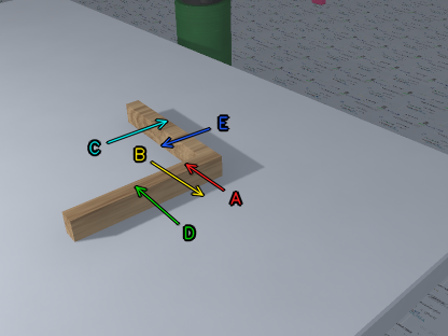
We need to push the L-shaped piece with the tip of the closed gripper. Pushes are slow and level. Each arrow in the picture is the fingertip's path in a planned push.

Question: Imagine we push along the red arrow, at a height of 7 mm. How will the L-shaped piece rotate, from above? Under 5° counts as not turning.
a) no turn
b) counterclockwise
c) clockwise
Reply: b
